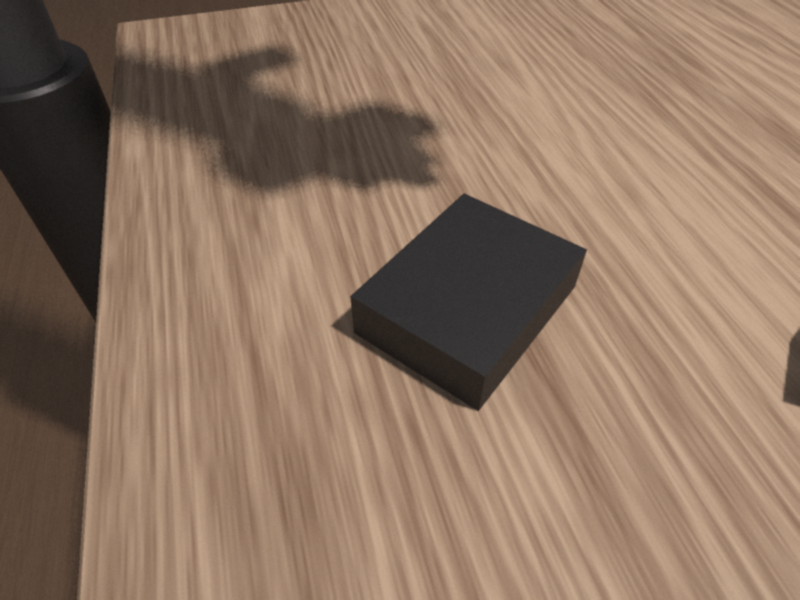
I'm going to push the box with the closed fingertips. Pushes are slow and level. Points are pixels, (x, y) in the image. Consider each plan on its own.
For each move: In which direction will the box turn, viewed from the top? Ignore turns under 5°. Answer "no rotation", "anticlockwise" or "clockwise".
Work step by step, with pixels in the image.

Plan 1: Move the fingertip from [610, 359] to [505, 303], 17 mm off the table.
Center of mass: [470, 291]
The line of the push goes through the center of mass.
That leaves almost no lever to turn it.
Answer: no rotation

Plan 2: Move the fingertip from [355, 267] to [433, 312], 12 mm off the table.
Center of mass: [470, 291]
Looking along the push, its line passes 21 mm right of the center of mass.
Pushing on the right turns it counterclockwise.
Answer: anticlockwise

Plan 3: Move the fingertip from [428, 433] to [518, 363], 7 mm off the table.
Center of mass: [470, 291]
Looking along the push, its line passes 41 mm right of the center of mass.
Pushing on the right turns it counterclockwise.
Answer: anticlockwise

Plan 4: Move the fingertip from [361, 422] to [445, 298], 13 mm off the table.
Center of mass: [470, 291]
Looking along the push, its line passes 9 mm left of the center of mass.
Pushing on the left turns it clockwise.
Answer: clockwise

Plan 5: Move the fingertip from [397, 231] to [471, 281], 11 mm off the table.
Center of mass: [470, 291]
Looking along the push, its line passes 7 mm left of the center of mass.
Pushing on the left turns it clockwise.
Answer: clockwise

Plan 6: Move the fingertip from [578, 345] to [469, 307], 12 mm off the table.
Center of mass: [470, 291]
Looking along the push, its line passes 9 mm left of the center of mass.
Pushing on the left turns it clockwise.
Answer: clockwise

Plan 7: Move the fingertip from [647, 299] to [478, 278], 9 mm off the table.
Center of mass: [470, 291]
Looking along the push, its line passes 13 mm right of the center of mass.
Pushing on the right turns it counterclockwise.
Answer: anticlockwise

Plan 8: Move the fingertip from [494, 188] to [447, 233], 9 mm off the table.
Center of mass: [470, 291]
Looking along the push, its line passes 34 mm right of the center of mass.
Pushing on the right turns it counterclockwise.
Answer: anticlockwise
